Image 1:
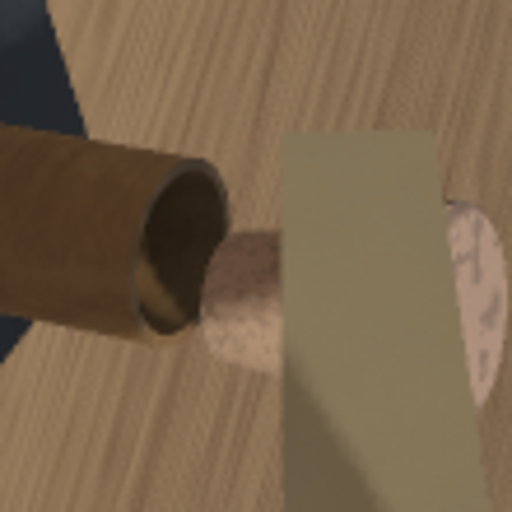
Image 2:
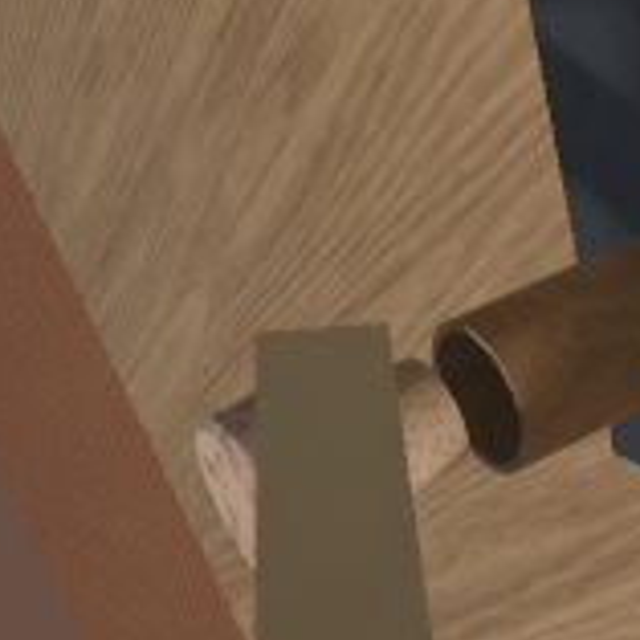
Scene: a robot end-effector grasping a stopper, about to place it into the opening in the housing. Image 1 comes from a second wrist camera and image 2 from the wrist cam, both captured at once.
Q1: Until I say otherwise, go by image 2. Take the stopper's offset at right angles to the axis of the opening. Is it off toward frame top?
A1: Yes
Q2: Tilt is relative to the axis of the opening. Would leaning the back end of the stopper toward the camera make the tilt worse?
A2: No
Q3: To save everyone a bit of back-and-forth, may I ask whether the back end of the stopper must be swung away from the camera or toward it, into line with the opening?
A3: Toward
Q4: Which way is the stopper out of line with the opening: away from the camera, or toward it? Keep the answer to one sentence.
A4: It is out of line toward the camera.
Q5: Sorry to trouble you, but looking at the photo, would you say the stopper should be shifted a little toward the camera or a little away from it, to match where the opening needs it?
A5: away
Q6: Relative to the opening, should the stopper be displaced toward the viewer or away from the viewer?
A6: Away from the viewer
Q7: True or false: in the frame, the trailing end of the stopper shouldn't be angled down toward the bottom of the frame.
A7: True
